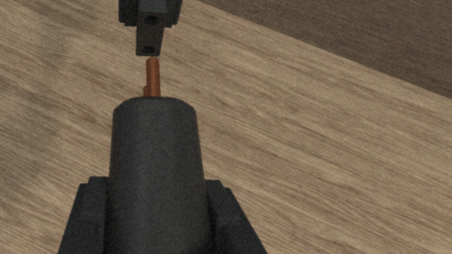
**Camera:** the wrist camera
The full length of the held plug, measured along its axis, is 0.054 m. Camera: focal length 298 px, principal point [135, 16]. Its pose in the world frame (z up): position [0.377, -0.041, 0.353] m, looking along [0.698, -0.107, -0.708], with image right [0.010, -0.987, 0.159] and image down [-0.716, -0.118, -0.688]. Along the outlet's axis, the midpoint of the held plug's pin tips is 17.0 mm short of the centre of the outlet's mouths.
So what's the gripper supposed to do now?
It's lined up and straight, so slide it straight in.

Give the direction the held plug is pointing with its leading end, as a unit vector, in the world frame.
[1.00, 0.01, 0.06]

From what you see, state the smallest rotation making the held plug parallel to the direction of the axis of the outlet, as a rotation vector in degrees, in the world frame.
[0, 0, -1]

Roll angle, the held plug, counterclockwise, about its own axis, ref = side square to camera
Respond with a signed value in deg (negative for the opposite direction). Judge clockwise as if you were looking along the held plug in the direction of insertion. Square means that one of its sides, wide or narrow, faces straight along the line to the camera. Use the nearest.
-5

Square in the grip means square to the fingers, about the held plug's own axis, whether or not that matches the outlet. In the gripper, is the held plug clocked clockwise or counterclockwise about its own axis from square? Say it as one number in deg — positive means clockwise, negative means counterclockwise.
0

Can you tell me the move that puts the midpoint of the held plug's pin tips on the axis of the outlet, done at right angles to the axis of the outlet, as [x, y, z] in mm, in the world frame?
[0.0, 0.0, 0.0]

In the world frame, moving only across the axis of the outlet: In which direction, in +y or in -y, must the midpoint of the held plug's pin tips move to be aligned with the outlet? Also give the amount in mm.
0.0 mm

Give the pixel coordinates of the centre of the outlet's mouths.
[149, 36]

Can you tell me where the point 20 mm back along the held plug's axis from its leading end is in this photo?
[151, 130]

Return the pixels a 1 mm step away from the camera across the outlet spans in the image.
1.5

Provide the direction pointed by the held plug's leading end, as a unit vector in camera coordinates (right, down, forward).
[0.01, -0.75, 0.66]

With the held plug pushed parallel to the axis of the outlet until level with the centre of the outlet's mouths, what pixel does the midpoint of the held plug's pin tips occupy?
[149, 36]

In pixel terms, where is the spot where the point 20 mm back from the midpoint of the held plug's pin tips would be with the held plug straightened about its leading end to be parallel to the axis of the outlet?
[151, 130]

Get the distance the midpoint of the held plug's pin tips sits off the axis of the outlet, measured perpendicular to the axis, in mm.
0.1

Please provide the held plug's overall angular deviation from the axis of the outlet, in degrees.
1
